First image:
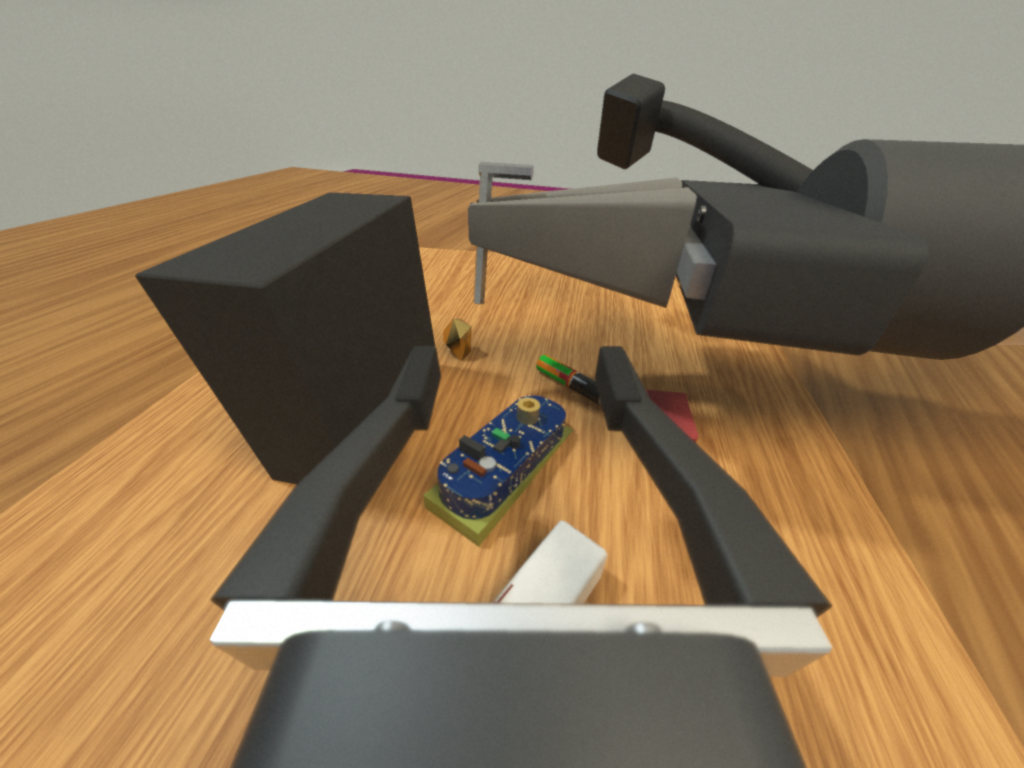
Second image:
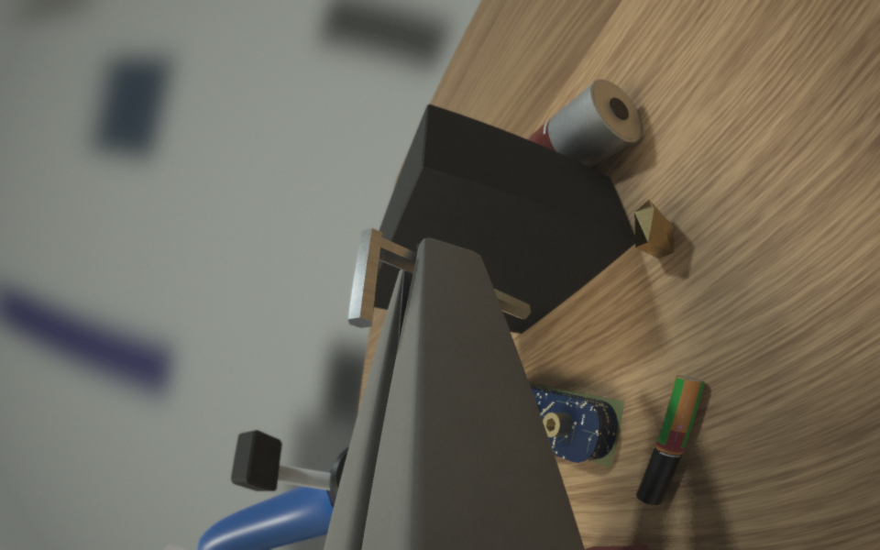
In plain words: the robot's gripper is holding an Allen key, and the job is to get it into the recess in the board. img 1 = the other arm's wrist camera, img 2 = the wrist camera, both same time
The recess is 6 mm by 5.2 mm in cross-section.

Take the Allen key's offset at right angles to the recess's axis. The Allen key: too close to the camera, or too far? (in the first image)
Too far
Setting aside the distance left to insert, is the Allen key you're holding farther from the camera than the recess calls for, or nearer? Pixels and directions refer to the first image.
Farther
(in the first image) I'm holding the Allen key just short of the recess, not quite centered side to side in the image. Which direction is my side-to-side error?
Leftward.
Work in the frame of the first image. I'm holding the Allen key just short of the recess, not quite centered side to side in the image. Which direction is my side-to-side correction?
Rightward.
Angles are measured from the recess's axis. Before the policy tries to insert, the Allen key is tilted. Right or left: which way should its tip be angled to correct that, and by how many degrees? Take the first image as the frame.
Right, 2 degrees
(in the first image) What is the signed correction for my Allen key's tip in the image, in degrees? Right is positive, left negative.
2°
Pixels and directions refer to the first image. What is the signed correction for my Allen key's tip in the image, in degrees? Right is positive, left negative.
2°
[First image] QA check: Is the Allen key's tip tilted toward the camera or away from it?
The tip is tilted 13° toward the camera.
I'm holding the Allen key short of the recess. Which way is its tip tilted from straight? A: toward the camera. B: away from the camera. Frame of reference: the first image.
A
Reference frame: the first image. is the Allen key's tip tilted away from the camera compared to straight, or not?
no
